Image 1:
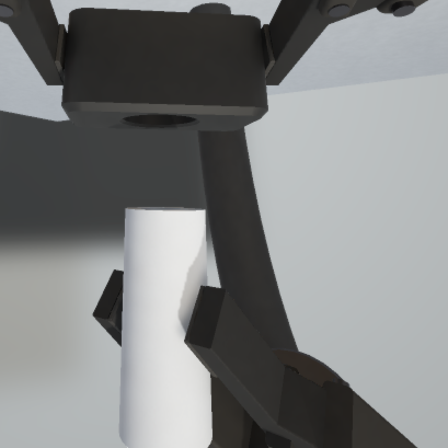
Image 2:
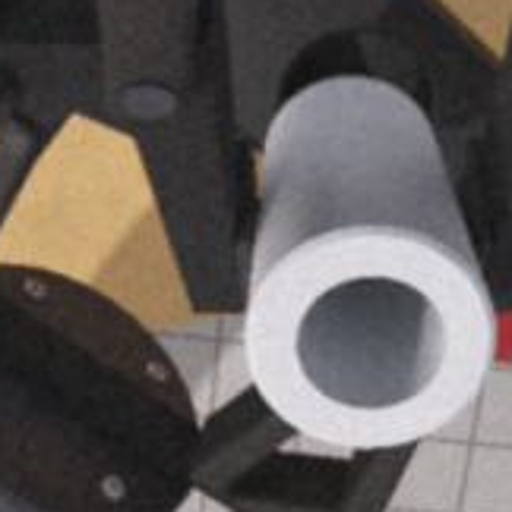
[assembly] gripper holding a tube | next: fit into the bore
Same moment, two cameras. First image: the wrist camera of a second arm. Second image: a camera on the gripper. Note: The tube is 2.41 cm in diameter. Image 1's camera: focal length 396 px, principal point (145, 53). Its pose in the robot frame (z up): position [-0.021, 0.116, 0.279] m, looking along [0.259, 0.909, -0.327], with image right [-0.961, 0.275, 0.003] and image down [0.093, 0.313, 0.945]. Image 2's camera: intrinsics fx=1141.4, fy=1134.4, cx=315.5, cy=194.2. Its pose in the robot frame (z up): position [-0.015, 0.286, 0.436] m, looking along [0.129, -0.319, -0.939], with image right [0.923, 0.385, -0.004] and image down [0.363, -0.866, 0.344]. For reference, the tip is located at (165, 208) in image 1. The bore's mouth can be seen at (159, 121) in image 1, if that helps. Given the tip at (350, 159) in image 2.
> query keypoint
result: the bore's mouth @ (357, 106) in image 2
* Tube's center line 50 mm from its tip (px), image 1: (165, 413)
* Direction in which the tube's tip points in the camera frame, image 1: [0.01, -0.94, 0.33]
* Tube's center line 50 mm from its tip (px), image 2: (369, 323)
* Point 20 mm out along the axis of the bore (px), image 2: (363, 145)
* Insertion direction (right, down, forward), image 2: [-0.01, -0.36, 0.93]
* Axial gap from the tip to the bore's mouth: 27 mm
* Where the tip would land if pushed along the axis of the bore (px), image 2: (344, 106)
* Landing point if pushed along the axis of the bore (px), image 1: (164, 121)
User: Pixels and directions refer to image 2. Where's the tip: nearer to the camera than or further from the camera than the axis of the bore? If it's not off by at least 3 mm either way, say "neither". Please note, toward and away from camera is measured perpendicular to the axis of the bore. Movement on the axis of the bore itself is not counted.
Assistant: neither
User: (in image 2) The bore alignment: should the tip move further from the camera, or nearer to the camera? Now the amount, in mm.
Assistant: 0 mm
